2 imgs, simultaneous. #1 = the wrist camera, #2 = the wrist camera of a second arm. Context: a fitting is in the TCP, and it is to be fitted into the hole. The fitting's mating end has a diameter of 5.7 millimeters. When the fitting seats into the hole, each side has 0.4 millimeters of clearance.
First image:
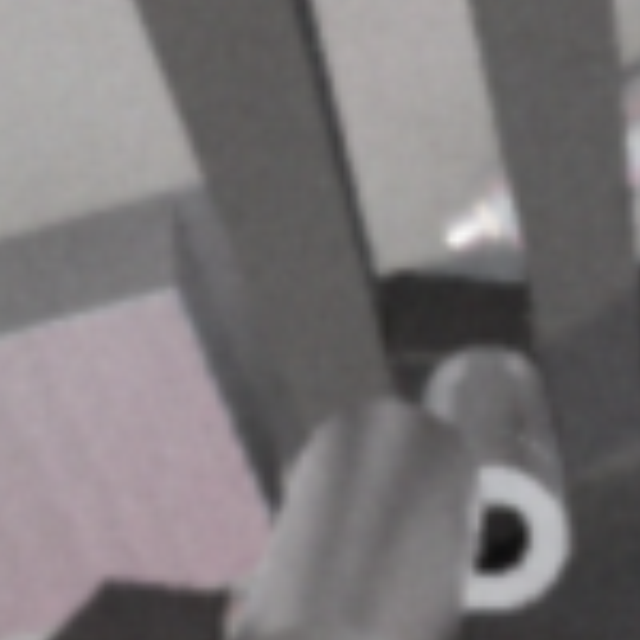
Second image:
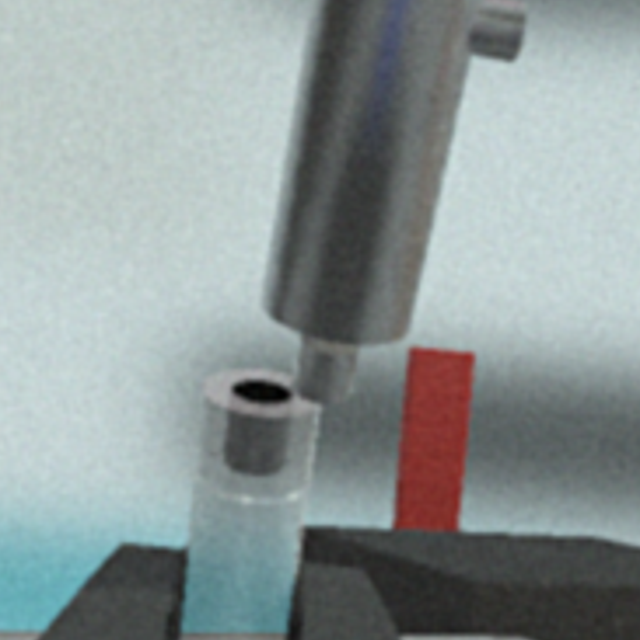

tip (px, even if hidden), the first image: (397, 458)
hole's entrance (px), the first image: (491, 538)
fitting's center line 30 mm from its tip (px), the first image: (361, 595)
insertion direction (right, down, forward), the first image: [0.00, -0.36, 0.93]
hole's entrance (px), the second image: (262, 391)
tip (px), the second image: (319, 392)
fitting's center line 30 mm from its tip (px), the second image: (382, 75)
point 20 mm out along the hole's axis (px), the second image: (284, 201)
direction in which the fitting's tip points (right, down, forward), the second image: [-0.17, 0.87, 0.47]
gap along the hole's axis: 4.8 mm
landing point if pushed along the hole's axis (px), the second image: (313, 437)
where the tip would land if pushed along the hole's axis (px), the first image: (399, 439)

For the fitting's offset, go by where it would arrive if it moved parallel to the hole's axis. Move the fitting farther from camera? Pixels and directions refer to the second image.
Yes

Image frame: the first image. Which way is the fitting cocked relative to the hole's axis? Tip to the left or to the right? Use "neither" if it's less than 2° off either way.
right

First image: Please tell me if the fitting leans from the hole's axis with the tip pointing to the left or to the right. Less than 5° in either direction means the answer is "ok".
ok
